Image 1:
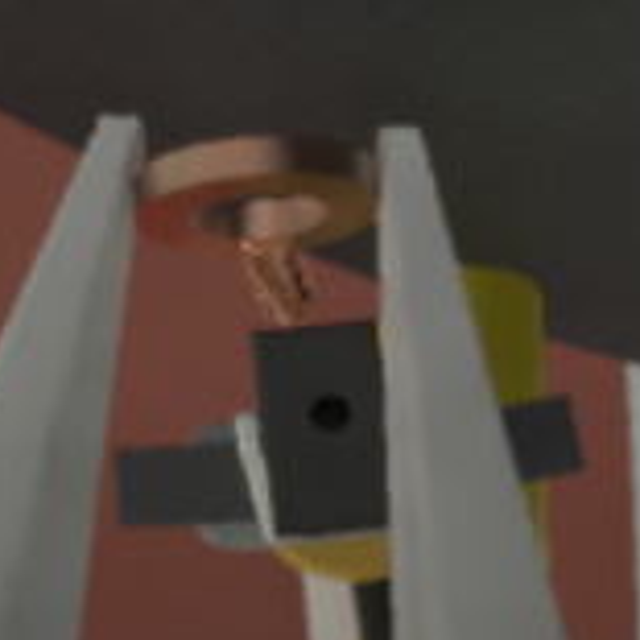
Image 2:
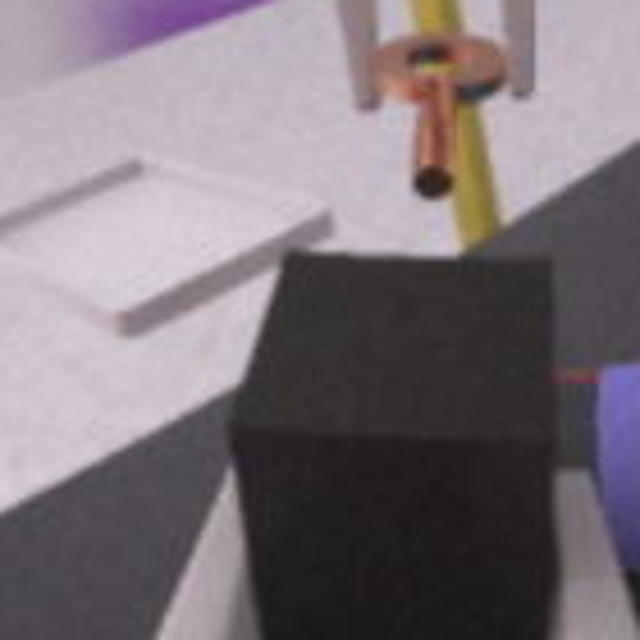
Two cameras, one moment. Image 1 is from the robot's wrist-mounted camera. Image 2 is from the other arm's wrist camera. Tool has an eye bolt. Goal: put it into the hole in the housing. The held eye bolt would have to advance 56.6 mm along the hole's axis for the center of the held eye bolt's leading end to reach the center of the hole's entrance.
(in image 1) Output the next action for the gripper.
Swing the eye bolt's rear end 2° right, pivoting on its tip. Shift the eye bolt 4.9 mm right and 5.0 mm down in the image. Then slide it straight in.
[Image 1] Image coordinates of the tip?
[288, 302]
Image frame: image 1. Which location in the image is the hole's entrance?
[330, 413]
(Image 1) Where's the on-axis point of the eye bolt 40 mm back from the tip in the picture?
[254, 190]
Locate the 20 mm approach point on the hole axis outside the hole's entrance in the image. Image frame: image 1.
[330, 393]
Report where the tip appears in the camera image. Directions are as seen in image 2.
[432, 182]
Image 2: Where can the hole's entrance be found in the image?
[433, 437]
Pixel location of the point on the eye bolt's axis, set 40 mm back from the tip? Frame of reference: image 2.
[441, 62]
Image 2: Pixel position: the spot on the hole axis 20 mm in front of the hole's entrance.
[447, 309]
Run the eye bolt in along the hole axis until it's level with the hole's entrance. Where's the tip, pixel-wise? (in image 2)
[387, 478]
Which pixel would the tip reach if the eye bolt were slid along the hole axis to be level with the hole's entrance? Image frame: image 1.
[300, 385]
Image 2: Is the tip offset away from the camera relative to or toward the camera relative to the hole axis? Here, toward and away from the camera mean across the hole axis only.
Away
